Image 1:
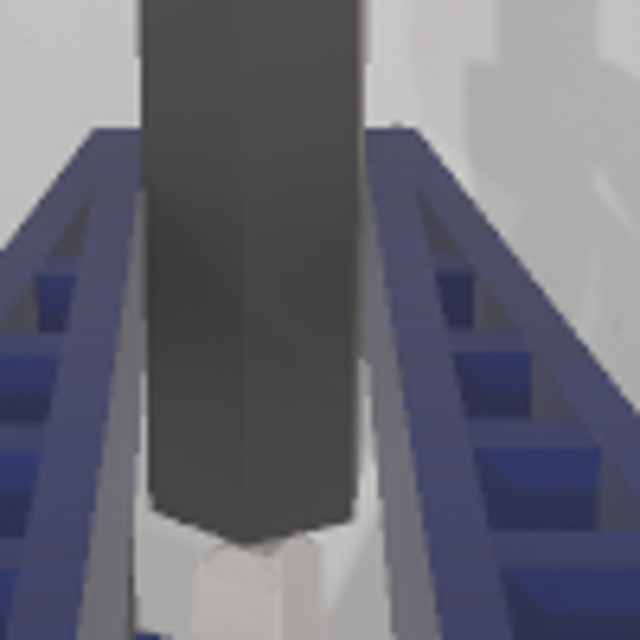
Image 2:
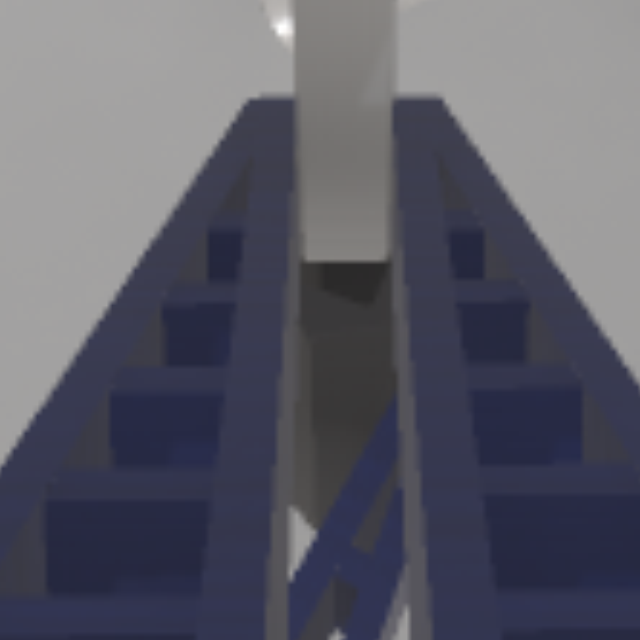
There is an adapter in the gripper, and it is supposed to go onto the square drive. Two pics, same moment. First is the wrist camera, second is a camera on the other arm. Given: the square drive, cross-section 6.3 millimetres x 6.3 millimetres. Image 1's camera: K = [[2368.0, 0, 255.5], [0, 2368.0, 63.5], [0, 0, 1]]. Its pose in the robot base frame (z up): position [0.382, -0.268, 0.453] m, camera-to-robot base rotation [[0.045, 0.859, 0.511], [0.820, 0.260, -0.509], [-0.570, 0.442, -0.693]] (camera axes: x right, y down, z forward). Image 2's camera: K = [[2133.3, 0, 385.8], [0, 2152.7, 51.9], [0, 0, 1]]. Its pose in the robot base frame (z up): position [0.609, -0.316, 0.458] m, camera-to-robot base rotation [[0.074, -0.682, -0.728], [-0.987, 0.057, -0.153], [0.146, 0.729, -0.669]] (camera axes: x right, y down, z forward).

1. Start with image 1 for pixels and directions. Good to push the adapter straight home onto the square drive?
No. Roll the adapter 21.8° clockwise, as seen from its back end. Then guide it straight on.
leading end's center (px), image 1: [257, 490]
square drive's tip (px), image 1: [258, 538]
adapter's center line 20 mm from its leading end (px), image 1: [256, 195]
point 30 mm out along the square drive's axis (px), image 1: [246, 98]
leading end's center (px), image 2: [345, 254]
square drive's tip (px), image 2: [345, 232]
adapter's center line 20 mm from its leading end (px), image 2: [345, 361]
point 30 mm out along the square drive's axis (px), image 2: [346, 402]
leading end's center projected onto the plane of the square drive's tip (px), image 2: [345, 232]
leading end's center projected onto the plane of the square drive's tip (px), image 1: [258, 538]
